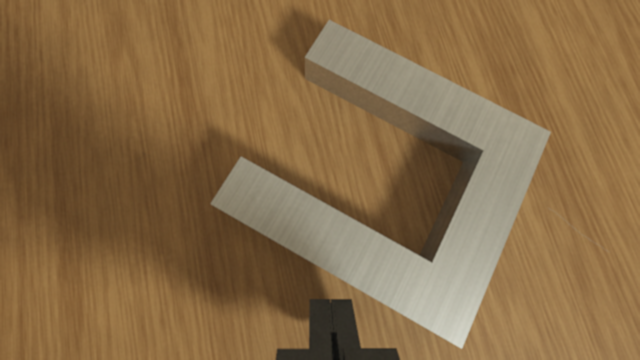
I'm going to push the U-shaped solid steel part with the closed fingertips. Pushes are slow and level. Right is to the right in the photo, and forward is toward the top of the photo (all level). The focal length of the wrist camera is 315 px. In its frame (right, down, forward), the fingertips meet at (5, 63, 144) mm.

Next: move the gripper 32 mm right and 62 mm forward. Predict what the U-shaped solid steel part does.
It slides along with almost no turn.

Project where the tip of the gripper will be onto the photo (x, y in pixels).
(391, 185)
